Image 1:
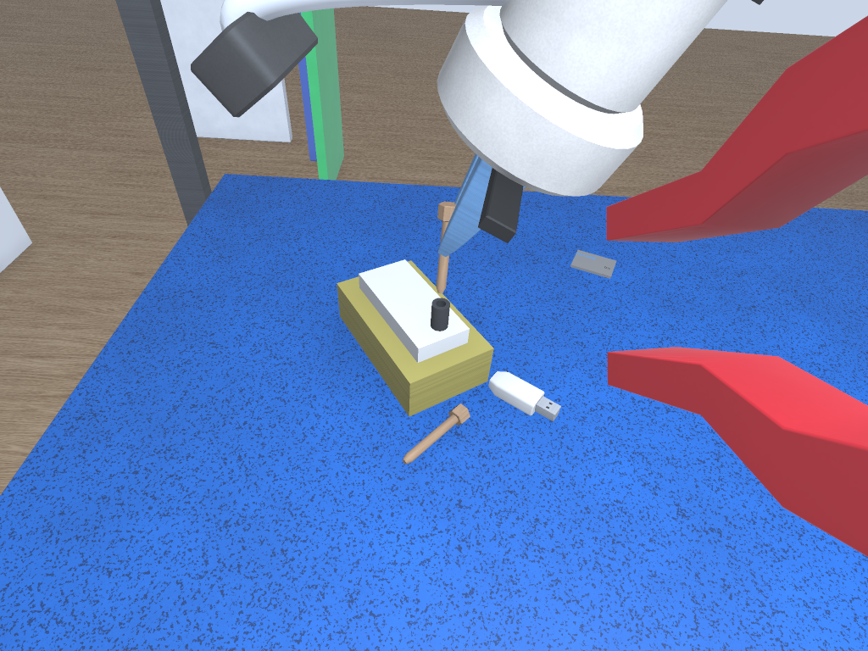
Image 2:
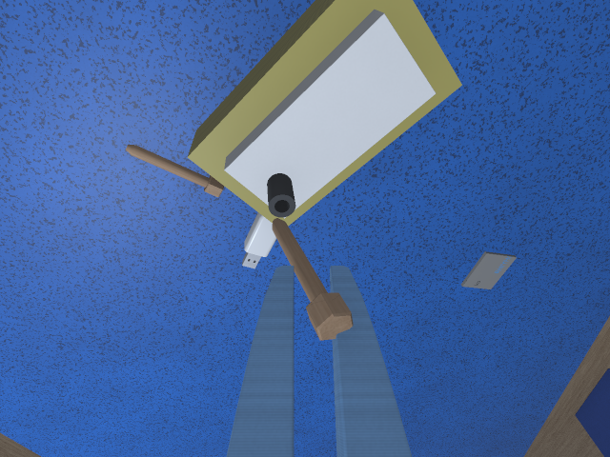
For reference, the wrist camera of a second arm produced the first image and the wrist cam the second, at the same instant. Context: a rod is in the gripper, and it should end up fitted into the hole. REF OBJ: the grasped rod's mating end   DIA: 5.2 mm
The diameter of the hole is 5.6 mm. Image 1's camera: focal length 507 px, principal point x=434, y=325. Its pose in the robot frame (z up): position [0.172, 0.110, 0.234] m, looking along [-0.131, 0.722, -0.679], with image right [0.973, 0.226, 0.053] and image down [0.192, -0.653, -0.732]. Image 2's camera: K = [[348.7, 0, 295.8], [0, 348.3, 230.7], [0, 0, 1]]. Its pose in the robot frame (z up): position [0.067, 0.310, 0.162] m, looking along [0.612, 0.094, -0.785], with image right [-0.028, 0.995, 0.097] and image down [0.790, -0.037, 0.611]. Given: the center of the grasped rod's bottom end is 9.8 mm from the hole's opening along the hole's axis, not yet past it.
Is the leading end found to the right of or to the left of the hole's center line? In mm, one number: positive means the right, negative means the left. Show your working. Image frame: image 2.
Leading end at x=276, y=221, hole at x=282, y=206
Gap along the axis ≈ 9.8 mm
Pushed straight in, it lands at x=275, y=205
Its miss has a component of 6.9 px to the left
Scale that way ≈ 2.75 px/mm
Offset = 6.9 / 2.75 = 2.5 mm
So: -2.5
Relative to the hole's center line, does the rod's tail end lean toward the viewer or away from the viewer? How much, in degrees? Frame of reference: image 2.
0°
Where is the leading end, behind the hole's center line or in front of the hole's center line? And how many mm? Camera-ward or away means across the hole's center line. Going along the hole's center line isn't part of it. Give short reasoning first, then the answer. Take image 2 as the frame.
Image 2: leading end at x=276, y=221, hole at x=282, y=206
Image 1: leading end at x=440, y=292, hole at x=441, y=303
Let g be the gap along the axis, d the offset away from image 2's camera, and s the offset to the right in image 2
s ≈ -2.5 mm
In image 2 it looks 4.9 mm out along the axis: 0.56 g + 0.83 d + 0.01 s = 4.9
In image 1 it looks 5.9 mm out along the axis: 0.76 g - 0.05 d + 0.64 s = 5.9
Solving: g = 9.8 mm, d = -0.7 mm
So: In front, 0.7 mm
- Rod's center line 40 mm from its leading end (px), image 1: x=448, y=218
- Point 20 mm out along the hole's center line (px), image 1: x=443, y=274
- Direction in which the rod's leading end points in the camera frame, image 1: [-0.09, 0.88, 0.47]
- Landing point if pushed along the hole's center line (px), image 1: x=439, y=306
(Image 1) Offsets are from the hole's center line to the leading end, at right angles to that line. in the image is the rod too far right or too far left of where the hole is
too far left
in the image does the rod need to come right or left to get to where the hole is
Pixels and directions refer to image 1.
right
